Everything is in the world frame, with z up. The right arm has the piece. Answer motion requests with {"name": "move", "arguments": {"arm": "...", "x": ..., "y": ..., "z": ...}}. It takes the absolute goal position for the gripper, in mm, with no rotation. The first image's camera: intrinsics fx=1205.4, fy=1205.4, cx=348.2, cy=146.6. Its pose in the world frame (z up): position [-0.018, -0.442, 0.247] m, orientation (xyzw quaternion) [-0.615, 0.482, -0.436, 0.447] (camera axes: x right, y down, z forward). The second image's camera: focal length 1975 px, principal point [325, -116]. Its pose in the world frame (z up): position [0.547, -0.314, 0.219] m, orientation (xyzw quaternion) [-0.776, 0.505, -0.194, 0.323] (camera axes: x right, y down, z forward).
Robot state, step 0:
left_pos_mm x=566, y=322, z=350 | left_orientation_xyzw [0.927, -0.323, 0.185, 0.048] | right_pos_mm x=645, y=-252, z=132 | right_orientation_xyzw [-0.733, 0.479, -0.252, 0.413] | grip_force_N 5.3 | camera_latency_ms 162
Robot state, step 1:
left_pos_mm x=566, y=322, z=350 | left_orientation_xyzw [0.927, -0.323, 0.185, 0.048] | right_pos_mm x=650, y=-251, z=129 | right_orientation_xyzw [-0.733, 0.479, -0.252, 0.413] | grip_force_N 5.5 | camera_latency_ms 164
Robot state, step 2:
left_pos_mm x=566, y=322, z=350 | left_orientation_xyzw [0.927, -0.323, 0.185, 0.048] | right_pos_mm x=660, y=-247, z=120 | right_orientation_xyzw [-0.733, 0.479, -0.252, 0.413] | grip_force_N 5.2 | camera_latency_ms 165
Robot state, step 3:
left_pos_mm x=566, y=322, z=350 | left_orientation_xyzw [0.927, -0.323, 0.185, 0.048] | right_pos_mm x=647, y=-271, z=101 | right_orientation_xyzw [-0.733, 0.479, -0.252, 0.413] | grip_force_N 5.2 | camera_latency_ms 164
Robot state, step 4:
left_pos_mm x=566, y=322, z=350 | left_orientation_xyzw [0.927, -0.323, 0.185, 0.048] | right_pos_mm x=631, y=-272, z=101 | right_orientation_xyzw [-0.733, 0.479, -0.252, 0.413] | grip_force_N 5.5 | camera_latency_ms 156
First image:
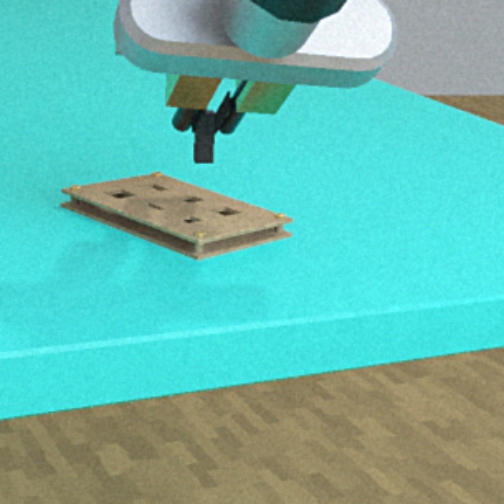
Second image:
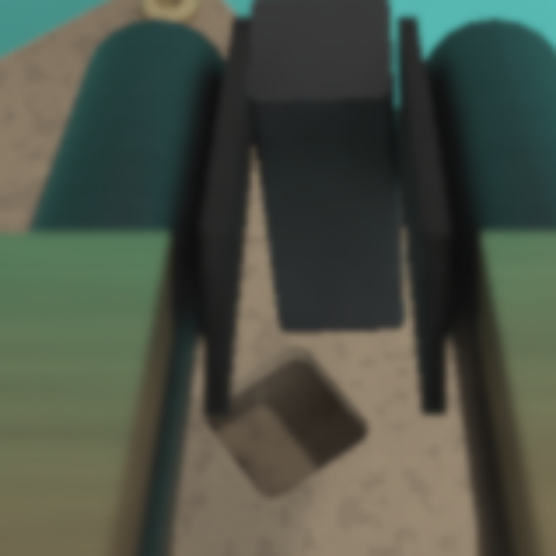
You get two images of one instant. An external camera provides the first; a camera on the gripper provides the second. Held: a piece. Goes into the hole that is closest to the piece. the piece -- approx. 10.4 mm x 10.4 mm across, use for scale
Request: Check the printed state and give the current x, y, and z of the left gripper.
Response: x=566, y=322, z=350

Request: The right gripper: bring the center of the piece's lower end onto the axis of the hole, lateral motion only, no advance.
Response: {"name": "move", "arguments": {"arm": "right", "x": 628, "y": -267, "z": 101}}

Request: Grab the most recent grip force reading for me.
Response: 5.5 N
